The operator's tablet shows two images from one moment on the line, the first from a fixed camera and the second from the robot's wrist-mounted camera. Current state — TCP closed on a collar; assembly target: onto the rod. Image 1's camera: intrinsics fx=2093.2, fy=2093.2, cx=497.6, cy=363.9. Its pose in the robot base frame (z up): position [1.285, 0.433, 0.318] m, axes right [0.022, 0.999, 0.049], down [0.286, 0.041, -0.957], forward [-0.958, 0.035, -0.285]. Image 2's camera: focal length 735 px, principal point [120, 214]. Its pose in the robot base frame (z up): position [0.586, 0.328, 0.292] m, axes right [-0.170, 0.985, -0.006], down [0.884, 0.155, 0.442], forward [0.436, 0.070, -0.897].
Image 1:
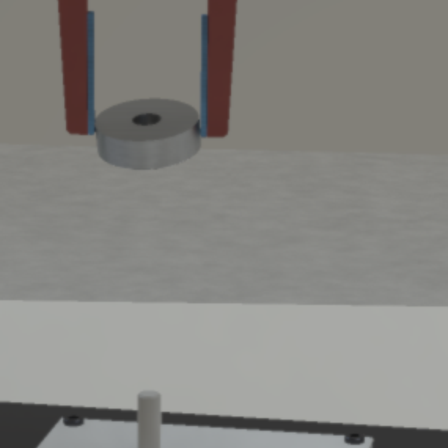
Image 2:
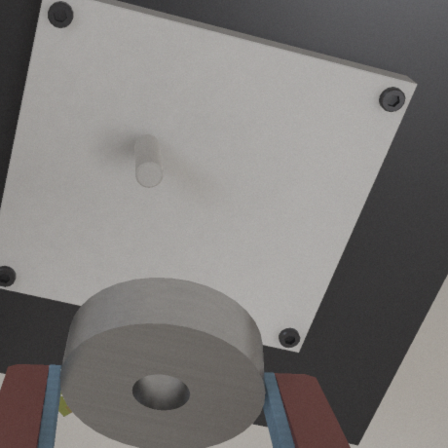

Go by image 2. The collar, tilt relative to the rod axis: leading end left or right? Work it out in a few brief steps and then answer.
Leading end at [164, 345]
10 mm back along its center line: [160, 396]
If it were straight, that would be at [167, 385]
The difference has a component of 8.0 px left
At about 6.64 px/mm, that's 8.0 / 6.64 = 1.2 mm
Its back end leans asin(1.2 / 10) = 7° that way, so its leading end points right
Answer: Right
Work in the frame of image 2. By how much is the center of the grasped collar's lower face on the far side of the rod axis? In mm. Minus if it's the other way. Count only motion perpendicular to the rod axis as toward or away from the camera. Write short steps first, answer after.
Image 2: leading end at [164, 345], rod at [149, 175]
Image 1: leading end at [149, 147], rod at [149, 393]
Let g be the gap along the axis, d the offset away from image 2's camera, and s the offset to the right in image 2
s ≈ 0.4 mm
In image 2 it looks 27.5 mm out along the axis: 0.4 g + 0.92 d = 27.5
In image 1 it looks 74.5 mm out along the axis: 0.95 g - 0.3 d + 0.04 s = 74.5
Solving: g = 77.2 mm, d = -3.7 mm
Answer: -3.7
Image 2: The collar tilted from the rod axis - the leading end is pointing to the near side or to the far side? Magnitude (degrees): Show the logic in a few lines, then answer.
If it were straight, the collar would be seen about 36° from end-on
It's seen about 50° from end-on
Its back end leans 50 - 36 = 14° to the far side, so its leading end points to the near side
Answer: Near side, 14°
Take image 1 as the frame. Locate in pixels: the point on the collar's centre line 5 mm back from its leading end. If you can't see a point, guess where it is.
[148, 132]
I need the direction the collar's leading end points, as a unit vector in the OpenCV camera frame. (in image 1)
[0.01, 0.86, 0.51]
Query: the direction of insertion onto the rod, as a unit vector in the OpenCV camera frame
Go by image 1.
[-0.05, 0.96, 0.28]
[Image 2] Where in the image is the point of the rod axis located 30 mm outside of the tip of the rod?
[153, 229]
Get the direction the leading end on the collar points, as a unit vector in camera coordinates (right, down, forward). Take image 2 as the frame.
[0.11, -0.64, 0.76]
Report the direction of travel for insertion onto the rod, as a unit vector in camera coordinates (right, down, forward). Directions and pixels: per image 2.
[0.01, -0.44, 0.90]
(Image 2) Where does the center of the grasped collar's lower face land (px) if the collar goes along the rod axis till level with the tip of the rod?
[150, 164]
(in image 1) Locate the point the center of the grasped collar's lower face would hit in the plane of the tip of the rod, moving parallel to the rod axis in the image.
[149, 390]
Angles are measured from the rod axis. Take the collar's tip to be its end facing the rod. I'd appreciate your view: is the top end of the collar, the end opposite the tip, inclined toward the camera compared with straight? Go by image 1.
Yes
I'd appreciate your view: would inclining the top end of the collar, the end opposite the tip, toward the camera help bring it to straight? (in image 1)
No
